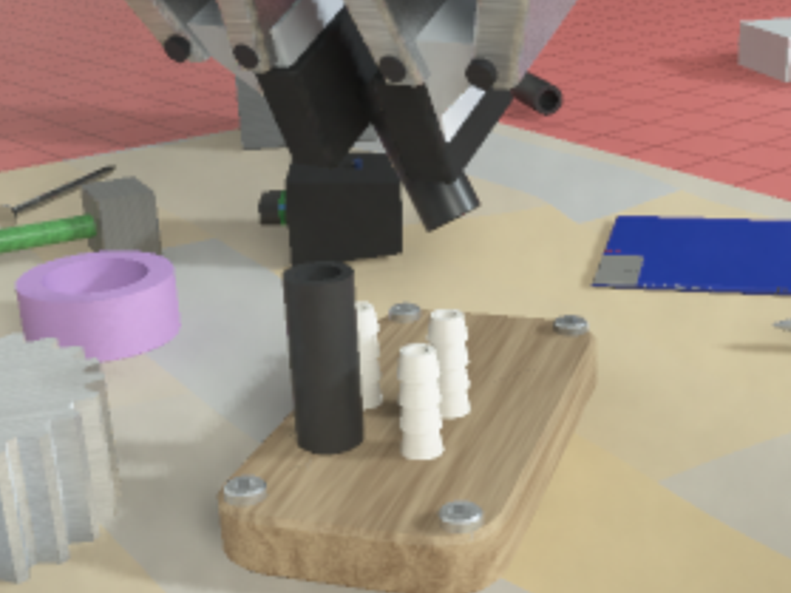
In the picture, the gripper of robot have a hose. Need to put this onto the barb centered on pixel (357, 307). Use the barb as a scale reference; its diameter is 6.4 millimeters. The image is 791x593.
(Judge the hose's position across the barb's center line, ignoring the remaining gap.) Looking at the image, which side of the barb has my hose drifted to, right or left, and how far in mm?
Right, 16.5 mm
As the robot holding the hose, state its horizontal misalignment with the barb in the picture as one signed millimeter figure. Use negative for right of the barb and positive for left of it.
-16.5 mm
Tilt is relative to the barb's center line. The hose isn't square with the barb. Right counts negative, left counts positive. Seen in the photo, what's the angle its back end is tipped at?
25°
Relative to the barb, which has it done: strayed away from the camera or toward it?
away
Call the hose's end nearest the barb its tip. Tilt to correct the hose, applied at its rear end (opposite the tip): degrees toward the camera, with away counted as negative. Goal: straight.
18°
